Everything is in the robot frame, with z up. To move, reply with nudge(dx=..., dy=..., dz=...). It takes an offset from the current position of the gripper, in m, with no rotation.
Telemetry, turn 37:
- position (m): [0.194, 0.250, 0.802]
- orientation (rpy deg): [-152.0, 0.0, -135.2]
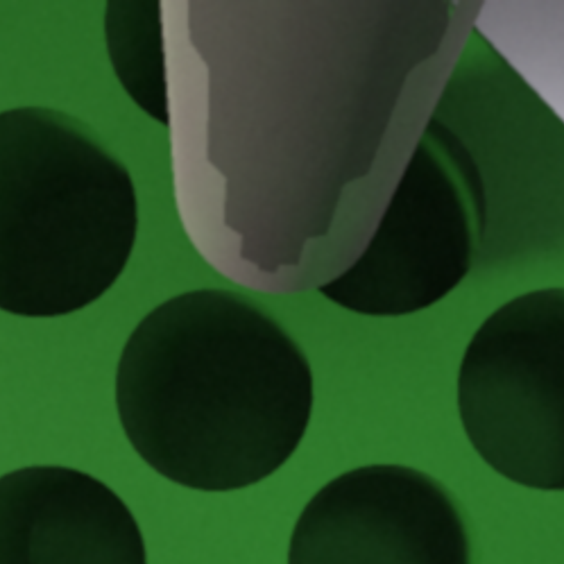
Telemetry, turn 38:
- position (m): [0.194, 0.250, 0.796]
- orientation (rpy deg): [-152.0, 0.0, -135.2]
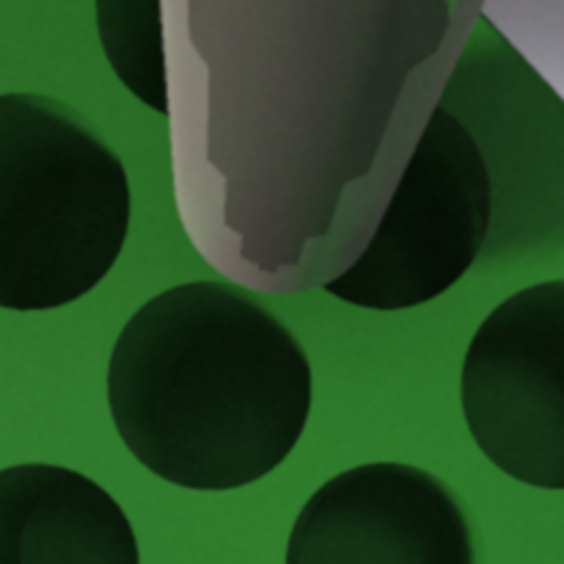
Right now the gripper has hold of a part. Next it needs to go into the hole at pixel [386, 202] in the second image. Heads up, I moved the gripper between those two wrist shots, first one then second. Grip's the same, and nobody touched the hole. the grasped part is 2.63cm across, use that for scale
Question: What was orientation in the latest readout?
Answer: [-152.0, 0.0, -135.2]
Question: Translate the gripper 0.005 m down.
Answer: nudge(dx=0.000, dy=0.000, dz=-0.005)
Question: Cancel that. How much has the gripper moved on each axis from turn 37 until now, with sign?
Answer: [0.000, 0.000, -0.006]
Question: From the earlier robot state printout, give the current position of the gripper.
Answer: [0.194, 0.250, 0.796]
